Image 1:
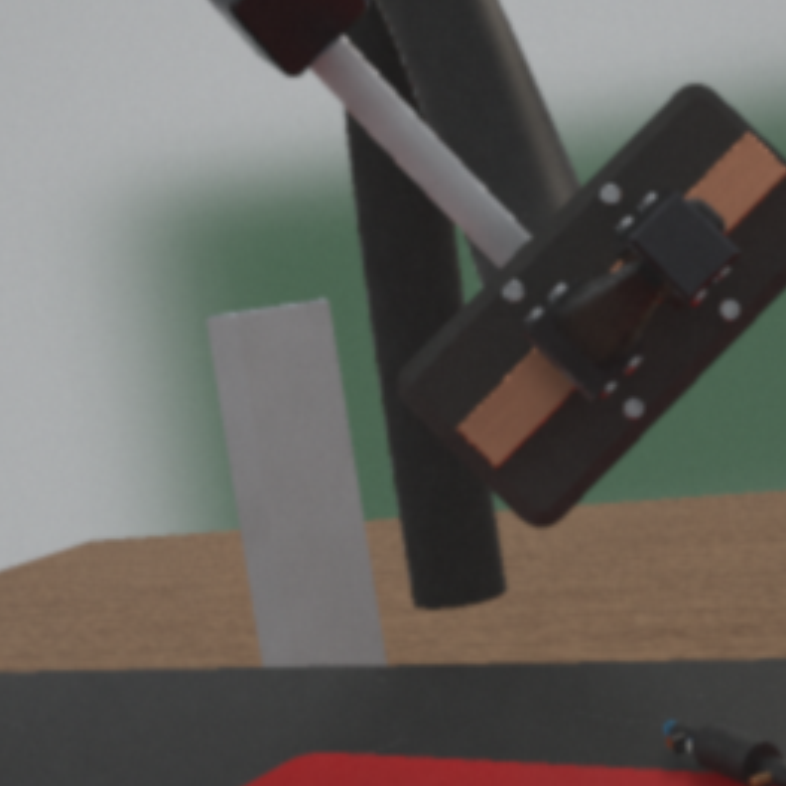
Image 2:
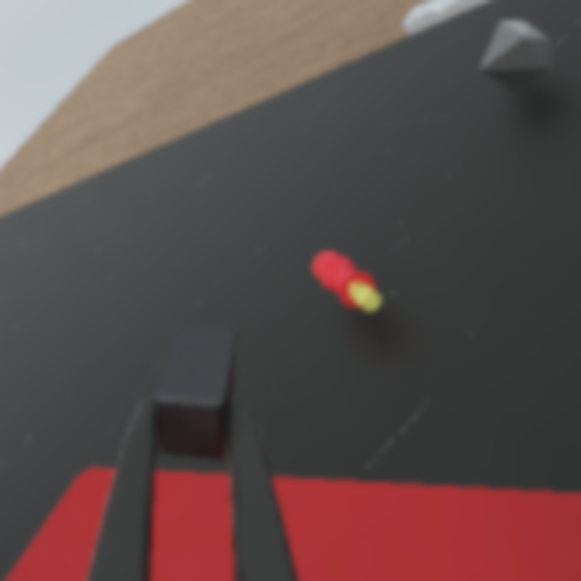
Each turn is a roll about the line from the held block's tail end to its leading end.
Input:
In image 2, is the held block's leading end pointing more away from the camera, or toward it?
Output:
away
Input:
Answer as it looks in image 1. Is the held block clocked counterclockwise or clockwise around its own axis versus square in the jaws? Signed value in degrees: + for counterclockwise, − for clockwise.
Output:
-1
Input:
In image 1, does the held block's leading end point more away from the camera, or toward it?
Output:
toward
